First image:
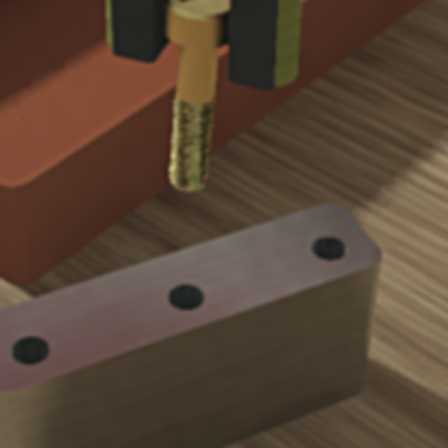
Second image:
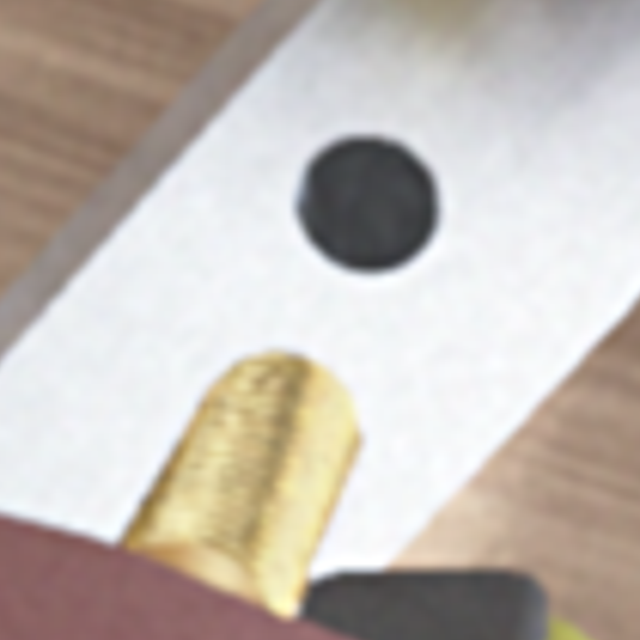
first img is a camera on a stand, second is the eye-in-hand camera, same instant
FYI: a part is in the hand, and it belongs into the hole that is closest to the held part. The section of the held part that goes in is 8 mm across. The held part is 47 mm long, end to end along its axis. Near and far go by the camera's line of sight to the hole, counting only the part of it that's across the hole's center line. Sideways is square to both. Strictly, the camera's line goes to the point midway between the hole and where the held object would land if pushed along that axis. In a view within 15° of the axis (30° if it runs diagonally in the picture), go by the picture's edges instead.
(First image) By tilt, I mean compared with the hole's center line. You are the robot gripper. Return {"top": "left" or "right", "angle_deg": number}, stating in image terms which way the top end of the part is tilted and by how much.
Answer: {"top": "right", "angle_deg": 2.6}
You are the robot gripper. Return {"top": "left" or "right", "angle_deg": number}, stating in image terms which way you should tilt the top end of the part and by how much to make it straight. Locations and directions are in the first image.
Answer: {"top": "left", "angle_deg": 2.6}
